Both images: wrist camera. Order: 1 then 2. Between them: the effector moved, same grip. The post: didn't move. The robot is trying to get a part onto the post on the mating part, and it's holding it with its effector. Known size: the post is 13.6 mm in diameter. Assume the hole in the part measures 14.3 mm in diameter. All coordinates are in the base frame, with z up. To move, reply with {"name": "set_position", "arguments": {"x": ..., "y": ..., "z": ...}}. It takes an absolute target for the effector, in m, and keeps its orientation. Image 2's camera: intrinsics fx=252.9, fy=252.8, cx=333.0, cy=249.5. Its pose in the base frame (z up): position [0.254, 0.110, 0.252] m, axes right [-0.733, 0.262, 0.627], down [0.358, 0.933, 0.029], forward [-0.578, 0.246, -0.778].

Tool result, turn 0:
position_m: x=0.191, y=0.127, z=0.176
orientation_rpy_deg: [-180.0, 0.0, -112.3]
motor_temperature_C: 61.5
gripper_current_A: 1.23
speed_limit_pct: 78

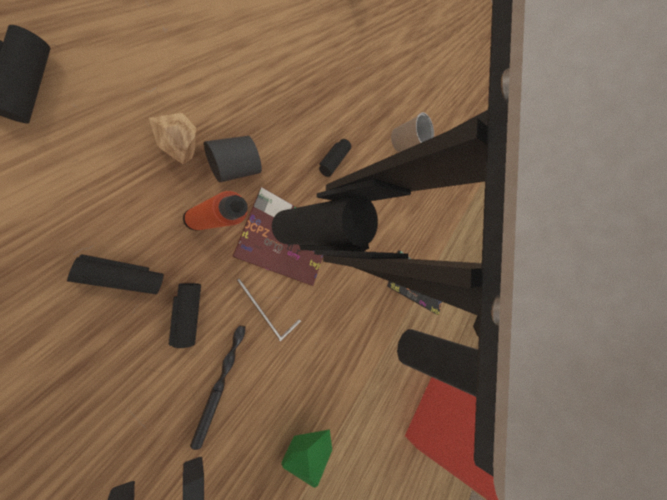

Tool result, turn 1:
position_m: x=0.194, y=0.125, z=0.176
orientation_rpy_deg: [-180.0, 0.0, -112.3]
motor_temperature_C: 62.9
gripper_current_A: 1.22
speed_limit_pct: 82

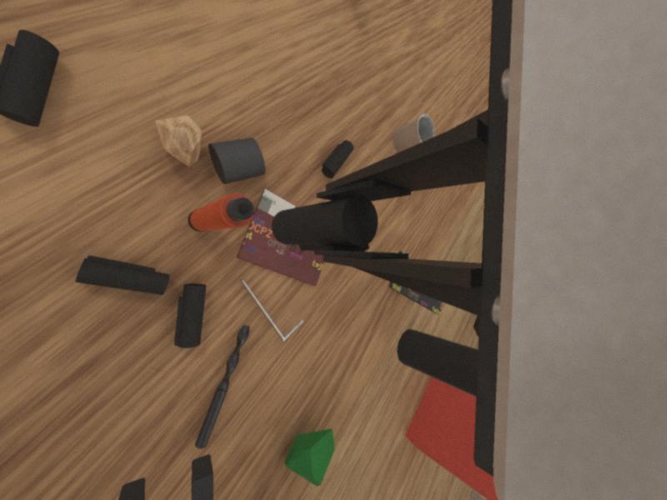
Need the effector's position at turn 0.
x=0.191, y=0.127, z=0.176
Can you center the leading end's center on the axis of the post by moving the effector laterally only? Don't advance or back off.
{"name": "set_position", "arguments": {"x": 0.201, "y": 0.111, "z": 0.176}}
